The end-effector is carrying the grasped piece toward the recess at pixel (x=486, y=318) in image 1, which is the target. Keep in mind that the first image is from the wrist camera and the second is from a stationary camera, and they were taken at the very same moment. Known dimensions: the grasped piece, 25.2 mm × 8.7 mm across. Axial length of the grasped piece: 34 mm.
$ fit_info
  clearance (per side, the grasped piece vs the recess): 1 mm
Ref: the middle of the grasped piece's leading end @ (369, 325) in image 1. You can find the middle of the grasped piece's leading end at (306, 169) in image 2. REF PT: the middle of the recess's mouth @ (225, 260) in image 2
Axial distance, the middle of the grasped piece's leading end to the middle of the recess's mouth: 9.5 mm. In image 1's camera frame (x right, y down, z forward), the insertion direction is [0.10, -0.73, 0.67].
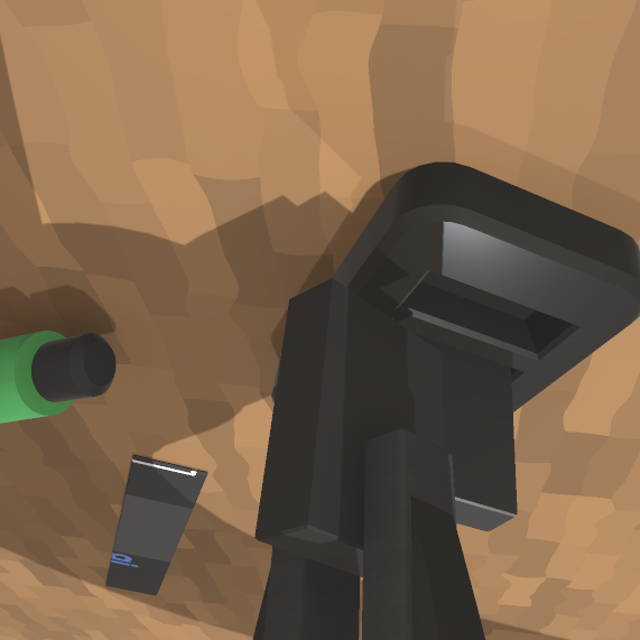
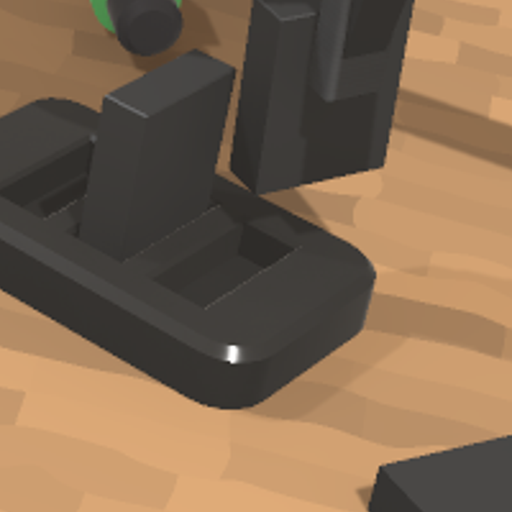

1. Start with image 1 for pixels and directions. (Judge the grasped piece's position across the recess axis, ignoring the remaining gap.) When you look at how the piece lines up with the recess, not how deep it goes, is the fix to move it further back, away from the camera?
Yes
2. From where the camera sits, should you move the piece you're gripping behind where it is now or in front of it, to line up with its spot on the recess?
Behind
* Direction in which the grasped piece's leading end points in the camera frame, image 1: [0.05, -0.77, 0.63]
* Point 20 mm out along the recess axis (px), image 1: (488, 427)
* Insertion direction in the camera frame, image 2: [-0.12, 0.84, 0.53]
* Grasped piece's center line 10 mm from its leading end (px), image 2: (314, 119)
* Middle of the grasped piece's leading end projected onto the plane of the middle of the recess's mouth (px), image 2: (295, 216)
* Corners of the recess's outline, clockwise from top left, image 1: (430, 274), (573, 327), (537, 357), (400, 308)
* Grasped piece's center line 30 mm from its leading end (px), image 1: (357, 529)
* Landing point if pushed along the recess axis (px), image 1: (374, 277)
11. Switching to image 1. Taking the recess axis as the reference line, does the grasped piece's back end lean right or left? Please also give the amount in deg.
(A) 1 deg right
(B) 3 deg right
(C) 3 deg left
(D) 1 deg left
B
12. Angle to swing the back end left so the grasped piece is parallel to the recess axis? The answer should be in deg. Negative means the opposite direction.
+3
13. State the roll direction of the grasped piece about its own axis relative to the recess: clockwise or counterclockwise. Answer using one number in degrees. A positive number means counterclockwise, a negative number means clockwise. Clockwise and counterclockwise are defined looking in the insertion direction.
-25
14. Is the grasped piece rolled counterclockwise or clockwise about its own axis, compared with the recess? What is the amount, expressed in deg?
Clockwise, 25 deg
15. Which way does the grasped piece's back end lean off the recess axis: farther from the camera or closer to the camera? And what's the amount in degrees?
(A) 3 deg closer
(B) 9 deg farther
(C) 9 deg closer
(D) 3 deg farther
D
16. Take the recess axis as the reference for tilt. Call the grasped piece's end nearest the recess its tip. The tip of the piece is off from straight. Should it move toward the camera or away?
away
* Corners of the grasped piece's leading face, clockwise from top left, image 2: (228, 170), (356, 142), (383, 168), (254, 197)
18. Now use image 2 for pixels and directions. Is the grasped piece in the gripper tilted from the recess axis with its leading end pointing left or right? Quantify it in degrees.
Right, 3 deg
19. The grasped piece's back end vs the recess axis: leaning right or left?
Left
